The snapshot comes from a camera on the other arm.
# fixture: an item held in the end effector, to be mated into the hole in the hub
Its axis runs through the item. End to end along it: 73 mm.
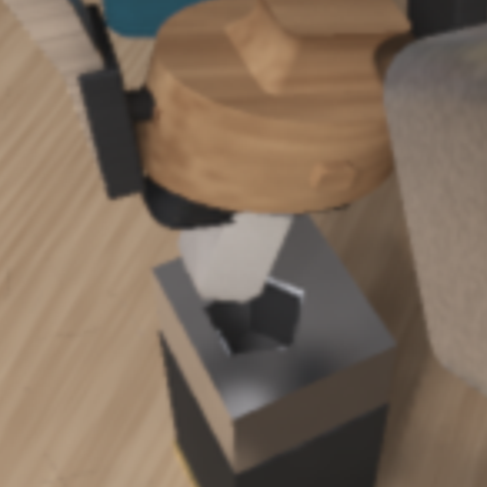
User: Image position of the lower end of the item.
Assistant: [219, 276]

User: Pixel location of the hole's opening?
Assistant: [255, 313]

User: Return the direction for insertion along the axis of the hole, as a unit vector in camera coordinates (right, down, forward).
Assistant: [-0.03, 0.62, 0.79]

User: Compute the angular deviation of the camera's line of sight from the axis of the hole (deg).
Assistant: 34

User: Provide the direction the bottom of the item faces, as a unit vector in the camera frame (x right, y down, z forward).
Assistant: [-0.31, 0.68, 0.66]

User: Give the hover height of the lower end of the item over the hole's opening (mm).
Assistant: 18.4

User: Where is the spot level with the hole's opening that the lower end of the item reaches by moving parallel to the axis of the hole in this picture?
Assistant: [223, 323]

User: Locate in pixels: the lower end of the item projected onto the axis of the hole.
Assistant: [254, 266]

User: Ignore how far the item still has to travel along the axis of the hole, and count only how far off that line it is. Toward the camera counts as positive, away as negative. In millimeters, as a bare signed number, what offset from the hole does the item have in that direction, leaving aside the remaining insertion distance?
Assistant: 2.3

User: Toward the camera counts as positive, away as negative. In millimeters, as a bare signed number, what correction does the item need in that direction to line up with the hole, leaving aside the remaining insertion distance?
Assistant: -2.3

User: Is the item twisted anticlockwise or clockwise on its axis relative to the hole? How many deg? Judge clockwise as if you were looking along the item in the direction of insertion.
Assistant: 2° clockwise

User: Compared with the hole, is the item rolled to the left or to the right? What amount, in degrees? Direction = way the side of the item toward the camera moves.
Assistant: 2° left

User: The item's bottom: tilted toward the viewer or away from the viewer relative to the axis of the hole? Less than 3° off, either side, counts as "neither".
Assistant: toward

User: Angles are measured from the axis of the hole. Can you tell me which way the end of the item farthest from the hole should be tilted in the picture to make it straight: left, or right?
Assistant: Left

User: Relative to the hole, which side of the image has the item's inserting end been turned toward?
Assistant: Left

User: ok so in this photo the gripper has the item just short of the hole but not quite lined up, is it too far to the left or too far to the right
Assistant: too far to the left

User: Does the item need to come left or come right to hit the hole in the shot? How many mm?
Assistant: Right, 7.6 mm
